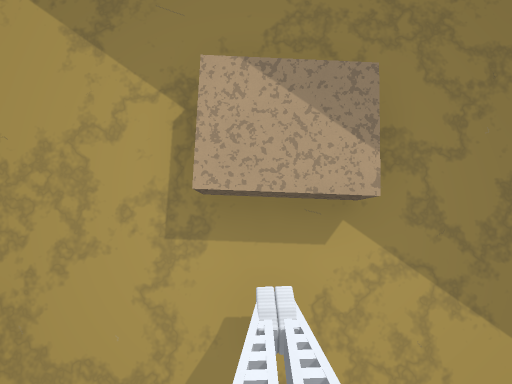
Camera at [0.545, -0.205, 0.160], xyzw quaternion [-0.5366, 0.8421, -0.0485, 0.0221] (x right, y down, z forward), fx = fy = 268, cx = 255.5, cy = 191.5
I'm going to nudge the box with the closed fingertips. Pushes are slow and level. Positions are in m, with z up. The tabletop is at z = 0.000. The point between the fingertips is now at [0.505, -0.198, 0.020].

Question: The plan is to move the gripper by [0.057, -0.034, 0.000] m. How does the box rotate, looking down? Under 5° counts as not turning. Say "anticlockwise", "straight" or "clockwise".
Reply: straight
